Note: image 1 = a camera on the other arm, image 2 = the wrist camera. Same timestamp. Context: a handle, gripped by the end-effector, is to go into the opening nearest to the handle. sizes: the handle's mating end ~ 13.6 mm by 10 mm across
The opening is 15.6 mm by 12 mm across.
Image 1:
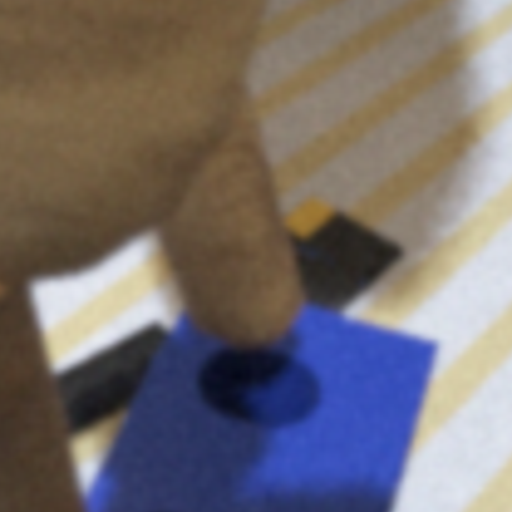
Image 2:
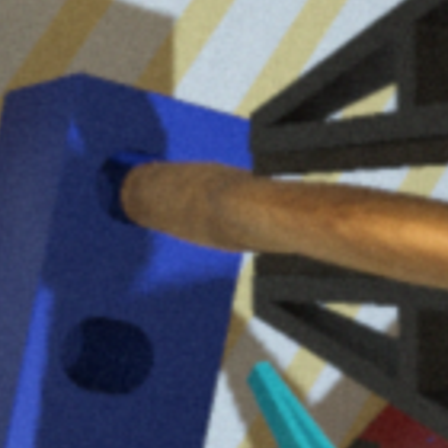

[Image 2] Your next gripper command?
Swing the handle's tail end 14.4° further from the camera, pivoting on its leading end. Move the handle 0.14 cm toward the top of the picture and 0.12 cm further from the camera. Then slide it straight in.
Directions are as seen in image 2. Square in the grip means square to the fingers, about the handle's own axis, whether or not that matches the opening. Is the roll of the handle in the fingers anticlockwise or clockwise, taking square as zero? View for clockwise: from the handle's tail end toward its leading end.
clockwise
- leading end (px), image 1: (252, 327)
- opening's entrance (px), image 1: (258, 385)
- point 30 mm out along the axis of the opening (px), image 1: (272, 201)
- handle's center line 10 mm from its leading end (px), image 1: (233, 266)
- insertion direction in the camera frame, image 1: [0.03, 0.65, 0.76]
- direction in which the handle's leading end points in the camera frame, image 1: [0.28, 0.63, 0.73]
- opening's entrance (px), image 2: (141, 188)
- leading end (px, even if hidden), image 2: (163, 197)
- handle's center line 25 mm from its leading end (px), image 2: (187, 201)
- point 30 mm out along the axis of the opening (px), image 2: (218, 185)
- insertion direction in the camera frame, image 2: [-0.44, -0.06, 0.89]
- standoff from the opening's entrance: 1.21 cm
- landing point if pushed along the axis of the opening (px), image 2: (134, 198)
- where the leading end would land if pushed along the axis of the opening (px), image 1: (247, 393)
